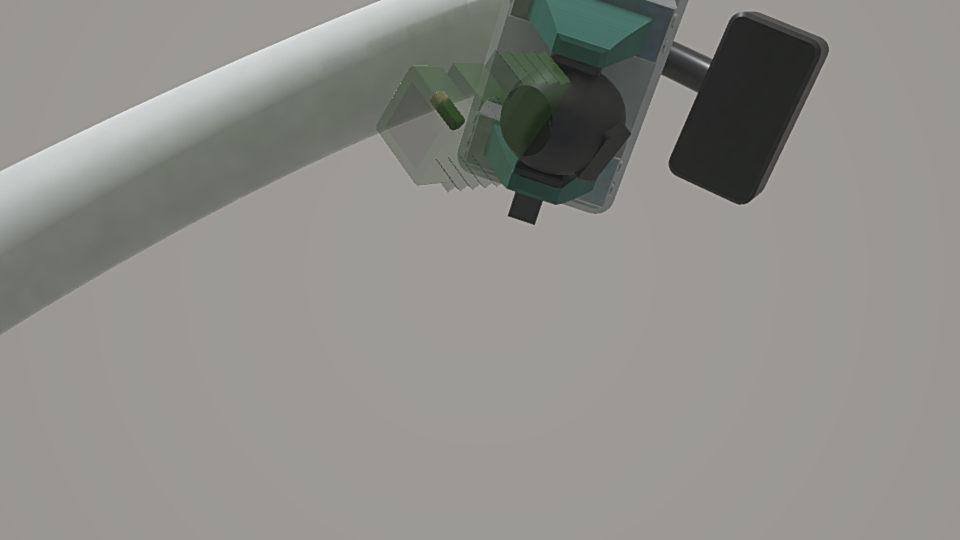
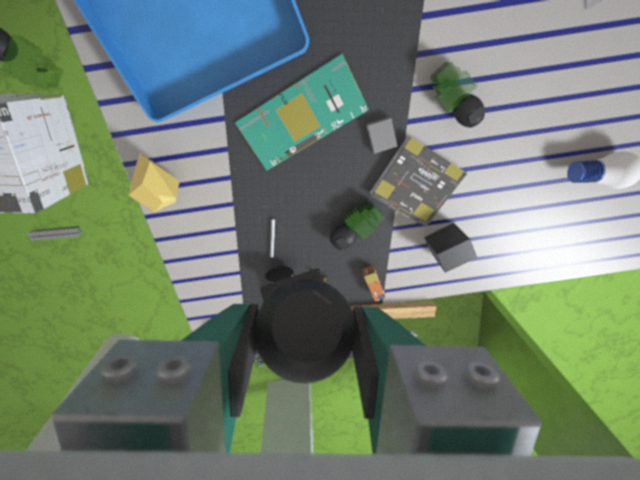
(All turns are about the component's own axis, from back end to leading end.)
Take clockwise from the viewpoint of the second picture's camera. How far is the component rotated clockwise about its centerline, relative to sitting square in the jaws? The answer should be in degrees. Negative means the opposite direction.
-21
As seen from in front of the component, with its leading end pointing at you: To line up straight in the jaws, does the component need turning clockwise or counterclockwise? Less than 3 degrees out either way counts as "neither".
Counterclockwise
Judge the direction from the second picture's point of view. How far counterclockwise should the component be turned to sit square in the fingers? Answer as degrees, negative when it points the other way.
-21
